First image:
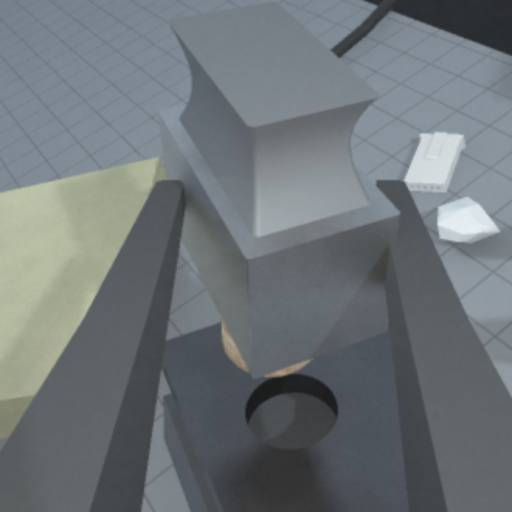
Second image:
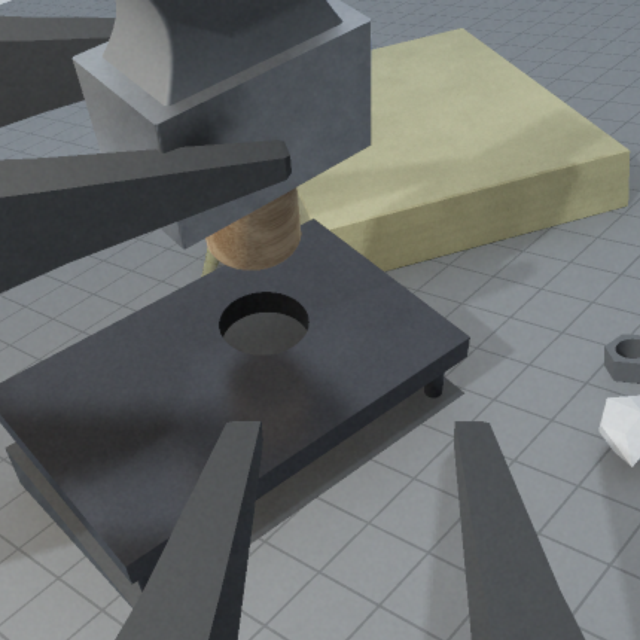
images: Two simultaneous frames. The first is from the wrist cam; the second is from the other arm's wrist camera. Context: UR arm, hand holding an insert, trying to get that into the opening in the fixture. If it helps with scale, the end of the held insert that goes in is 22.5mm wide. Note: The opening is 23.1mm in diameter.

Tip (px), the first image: (272, 339)
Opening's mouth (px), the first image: (291, 409)
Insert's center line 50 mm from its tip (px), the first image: (267, 159)
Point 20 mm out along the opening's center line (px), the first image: (288, 352)
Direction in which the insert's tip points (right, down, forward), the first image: [0.00, 0.80, 0.59]
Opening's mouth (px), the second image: (264, 322)
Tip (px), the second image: (254, 238)
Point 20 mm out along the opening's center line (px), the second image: (258, 262)
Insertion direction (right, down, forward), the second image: [-0.03, 0.63, 0.78]
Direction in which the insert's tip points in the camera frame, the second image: [0.00, 0.59, 0.81]
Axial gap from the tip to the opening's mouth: 24.3 mm
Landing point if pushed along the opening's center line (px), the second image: (261, 313)
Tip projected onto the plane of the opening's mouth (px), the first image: (277, 409)

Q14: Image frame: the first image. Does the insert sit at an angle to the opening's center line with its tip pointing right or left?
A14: Left

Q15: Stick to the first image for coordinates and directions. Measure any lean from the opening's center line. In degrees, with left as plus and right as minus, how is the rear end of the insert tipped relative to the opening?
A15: -2°

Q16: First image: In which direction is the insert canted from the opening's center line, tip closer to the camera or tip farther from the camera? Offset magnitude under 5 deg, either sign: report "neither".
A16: neither

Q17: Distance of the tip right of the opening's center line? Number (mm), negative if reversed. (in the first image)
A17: -3.5
